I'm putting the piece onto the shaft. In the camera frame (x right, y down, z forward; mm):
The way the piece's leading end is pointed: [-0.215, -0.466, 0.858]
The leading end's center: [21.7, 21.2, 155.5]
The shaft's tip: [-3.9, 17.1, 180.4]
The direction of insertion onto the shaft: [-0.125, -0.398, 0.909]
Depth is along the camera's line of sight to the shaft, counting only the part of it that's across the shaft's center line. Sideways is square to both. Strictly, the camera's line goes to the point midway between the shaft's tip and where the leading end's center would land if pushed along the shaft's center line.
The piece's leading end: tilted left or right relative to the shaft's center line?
left
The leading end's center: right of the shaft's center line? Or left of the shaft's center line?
right
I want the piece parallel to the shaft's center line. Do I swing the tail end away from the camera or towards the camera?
towards
